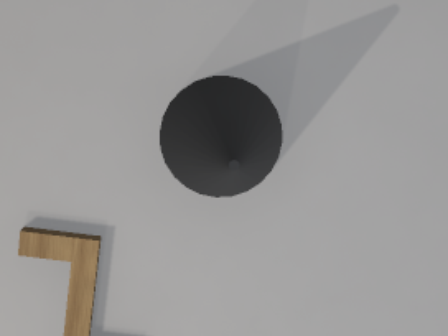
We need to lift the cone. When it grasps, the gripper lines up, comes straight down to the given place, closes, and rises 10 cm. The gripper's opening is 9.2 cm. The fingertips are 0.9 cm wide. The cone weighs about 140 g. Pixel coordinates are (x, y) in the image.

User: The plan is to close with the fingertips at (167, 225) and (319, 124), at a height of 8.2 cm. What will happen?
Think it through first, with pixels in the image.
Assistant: Way in: clear.
The fingers overlap it by 0.4 cm from their tips.
They meet a corner or a slope.
That's too steep for friction to hold.
Answer: It slips out as the fingers close.
